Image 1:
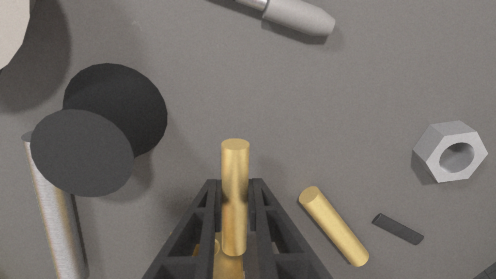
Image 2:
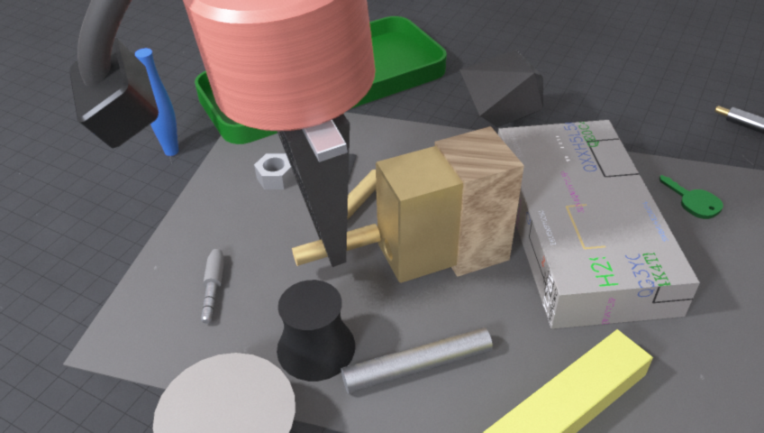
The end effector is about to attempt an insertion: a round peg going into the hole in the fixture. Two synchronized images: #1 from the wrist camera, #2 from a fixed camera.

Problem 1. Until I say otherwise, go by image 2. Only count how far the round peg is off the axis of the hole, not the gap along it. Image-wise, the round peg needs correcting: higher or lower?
Lower
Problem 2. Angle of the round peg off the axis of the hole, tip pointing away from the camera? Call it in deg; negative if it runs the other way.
-2.3
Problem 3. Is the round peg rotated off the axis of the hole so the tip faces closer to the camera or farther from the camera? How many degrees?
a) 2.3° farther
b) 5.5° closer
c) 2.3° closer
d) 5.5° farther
c
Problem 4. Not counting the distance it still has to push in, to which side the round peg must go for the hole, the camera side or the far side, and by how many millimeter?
To the camera side, 8.2 mm.
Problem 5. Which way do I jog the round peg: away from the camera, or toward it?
toward
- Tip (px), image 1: (234, 247)
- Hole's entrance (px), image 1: (204, 247)
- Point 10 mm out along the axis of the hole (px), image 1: (203, 231)
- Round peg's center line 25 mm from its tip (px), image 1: (234, 204)
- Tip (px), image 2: (377, 232)
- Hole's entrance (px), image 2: (387, 249)
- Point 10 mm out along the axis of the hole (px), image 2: (373, 253)
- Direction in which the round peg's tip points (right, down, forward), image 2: [0.94, -0.28, 0.20]
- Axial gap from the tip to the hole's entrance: 1.3 mm
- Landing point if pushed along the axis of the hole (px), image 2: (379, 231)
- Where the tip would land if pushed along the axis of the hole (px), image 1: (234, 249)
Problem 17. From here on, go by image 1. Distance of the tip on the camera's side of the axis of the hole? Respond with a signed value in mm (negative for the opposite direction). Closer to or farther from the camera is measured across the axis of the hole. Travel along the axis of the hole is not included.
3.1
